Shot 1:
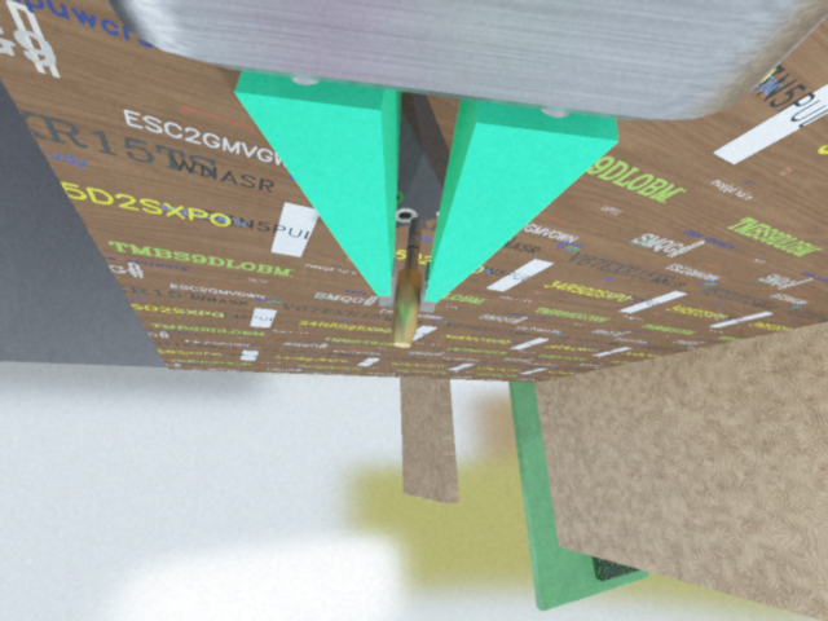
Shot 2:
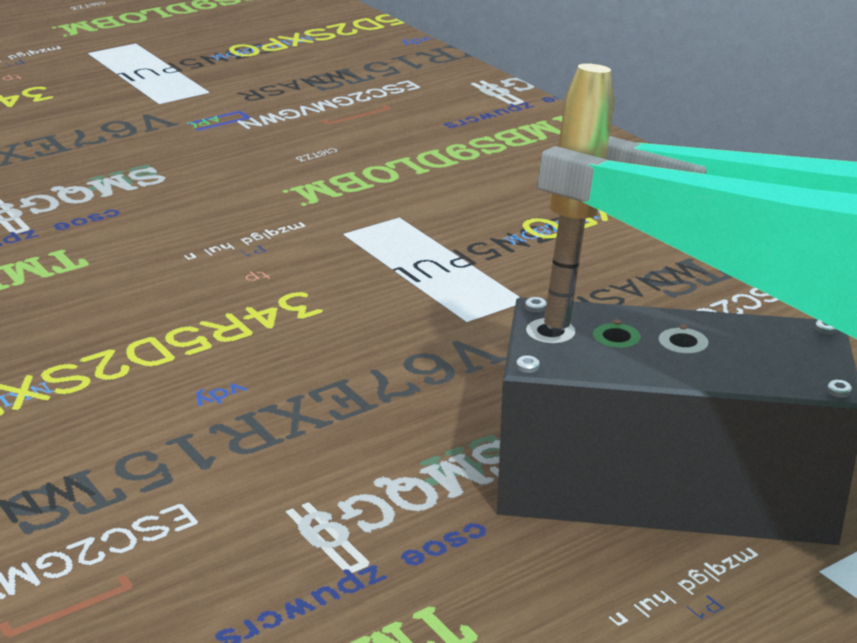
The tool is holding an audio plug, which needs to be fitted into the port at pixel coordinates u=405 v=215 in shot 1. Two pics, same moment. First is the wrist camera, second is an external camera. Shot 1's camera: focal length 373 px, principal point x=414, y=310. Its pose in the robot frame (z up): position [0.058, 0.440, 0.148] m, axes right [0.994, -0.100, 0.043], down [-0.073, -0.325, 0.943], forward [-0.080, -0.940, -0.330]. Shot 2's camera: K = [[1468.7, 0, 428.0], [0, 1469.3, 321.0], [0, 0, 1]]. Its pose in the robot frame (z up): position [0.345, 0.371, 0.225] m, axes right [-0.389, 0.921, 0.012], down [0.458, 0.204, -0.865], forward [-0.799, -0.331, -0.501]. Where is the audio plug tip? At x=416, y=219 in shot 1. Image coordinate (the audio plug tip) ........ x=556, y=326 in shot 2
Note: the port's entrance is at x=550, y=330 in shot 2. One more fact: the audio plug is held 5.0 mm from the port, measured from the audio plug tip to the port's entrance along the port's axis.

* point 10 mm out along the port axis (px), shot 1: x=405, y=232
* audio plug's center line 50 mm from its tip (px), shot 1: x=405, y=314
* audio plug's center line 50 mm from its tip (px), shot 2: x=585, y=128
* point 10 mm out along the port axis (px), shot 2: x=552, y=295
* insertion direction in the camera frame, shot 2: [-0.01, 0.87, 0.50]
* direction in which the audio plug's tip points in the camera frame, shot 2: [-0.10, 0.91, 0.40]
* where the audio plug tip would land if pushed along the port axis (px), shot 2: x=555, y=344
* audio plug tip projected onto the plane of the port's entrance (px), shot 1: x=416, y=210
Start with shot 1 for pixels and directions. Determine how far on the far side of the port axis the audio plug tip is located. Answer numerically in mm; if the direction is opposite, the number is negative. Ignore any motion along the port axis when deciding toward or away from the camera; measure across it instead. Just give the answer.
-3.7
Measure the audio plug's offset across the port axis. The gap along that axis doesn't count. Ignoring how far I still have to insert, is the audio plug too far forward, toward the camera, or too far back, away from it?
It's too far forward.
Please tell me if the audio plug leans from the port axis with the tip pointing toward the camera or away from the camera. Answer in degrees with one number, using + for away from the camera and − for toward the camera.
1.5
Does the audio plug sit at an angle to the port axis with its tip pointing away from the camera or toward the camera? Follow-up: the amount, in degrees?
away, 1.5°
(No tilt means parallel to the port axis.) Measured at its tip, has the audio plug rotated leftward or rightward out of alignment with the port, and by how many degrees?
Rightward, 8.2°
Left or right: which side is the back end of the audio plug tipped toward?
Left
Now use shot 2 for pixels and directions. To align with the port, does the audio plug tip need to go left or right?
left
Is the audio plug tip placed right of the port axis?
yes
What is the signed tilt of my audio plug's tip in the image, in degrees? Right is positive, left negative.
-4.4°
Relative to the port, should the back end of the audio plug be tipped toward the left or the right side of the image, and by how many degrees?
Toward the left side, 4.4 degrees
